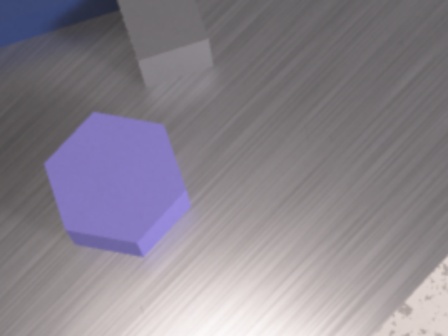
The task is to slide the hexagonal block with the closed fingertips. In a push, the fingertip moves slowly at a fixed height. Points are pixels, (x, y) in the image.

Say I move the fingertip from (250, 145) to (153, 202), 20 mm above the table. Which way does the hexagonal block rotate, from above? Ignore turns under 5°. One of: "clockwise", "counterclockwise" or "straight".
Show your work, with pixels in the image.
In the image, it goes mostly left.
The center of mass is at (118, 185). Projected to the push's height, it's at (116, 180).
The push's line passes below the center of mass.
Pushing left, below the center of mass, turns it clockwise.
Answer: clockwise
